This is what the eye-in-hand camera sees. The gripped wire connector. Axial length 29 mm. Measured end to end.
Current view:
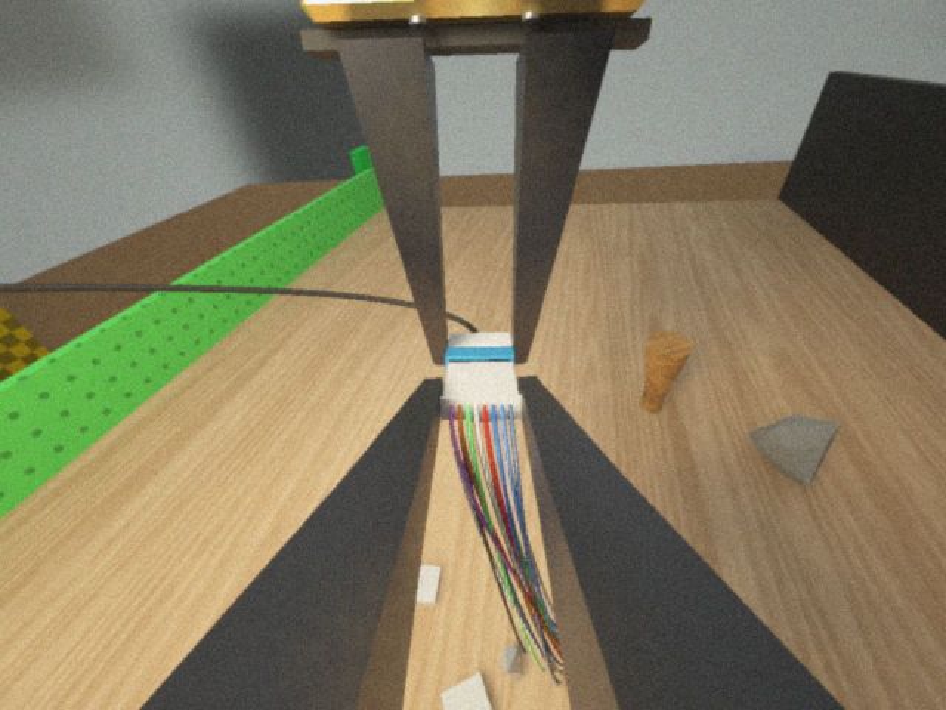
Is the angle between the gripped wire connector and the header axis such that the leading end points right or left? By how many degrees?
0 degrees

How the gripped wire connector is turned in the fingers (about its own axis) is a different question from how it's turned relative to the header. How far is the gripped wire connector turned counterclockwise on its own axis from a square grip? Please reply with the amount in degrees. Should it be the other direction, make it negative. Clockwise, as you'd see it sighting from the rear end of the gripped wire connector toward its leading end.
0

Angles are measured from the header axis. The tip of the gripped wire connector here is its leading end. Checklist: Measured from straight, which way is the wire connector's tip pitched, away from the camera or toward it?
The tip is pitched 2° toward the camera.

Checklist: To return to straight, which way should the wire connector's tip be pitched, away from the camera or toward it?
The tip should be pitched 2° away from the camera.

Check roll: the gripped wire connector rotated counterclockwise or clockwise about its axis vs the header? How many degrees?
0 degrees

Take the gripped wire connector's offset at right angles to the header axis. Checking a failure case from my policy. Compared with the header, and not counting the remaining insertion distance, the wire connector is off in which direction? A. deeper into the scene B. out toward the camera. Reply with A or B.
B

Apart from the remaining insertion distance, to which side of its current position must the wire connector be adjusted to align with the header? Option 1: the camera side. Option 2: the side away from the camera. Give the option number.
2

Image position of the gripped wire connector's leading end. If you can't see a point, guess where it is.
(480, 371)

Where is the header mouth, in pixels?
(480, 369)

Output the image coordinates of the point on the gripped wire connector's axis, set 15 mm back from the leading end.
(480, 389)

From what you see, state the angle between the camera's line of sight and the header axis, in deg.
25

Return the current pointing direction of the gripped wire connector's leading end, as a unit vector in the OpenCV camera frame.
[0.02, -0.43, 0.90]

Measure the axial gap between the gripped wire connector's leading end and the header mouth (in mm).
7
